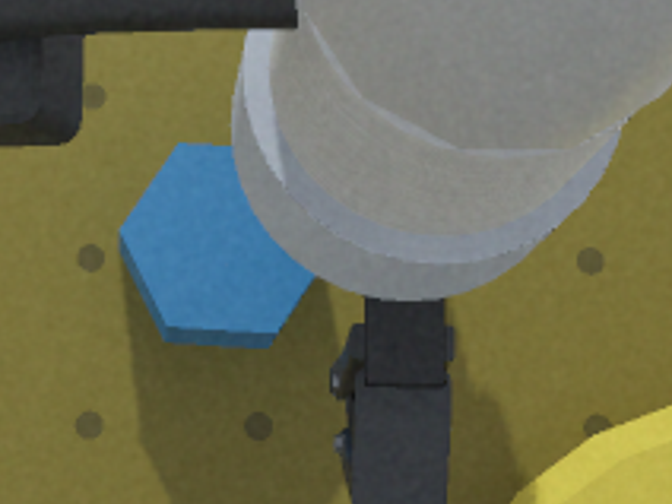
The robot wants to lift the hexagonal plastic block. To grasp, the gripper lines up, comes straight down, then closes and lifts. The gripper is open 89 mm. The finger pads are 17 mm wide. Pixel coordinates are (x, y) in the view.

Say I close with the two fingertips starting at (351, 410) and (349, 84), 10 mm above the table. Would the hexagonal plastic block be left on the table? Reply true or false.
true
